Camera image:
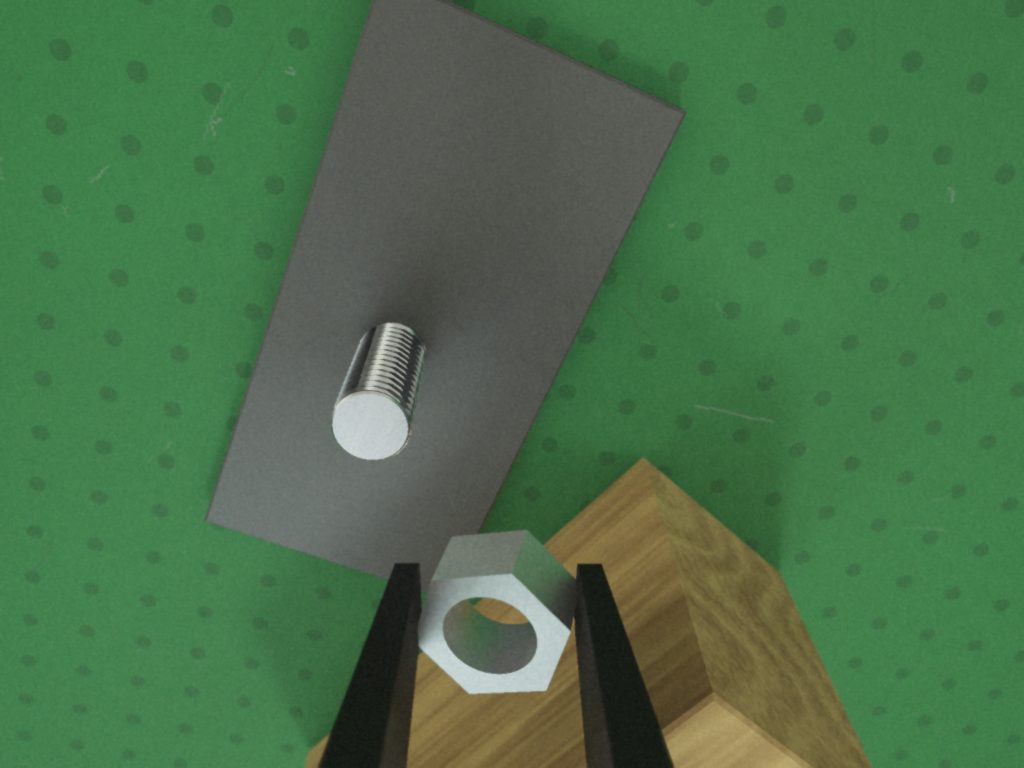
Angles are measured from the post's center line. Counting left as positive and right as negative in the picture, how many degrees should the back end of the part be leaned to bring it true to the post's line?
-12°
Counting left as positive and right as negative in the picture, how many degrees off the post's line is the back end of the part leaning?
12°
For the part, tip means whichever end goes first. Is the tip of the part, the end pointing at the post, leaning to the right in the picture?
Yes
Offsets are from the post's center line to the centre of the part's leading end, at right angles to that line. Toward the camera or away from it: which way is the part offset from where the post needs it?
Away
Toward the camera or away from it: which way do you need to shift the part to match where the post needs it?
Toward
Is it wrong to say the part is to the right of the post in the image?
No
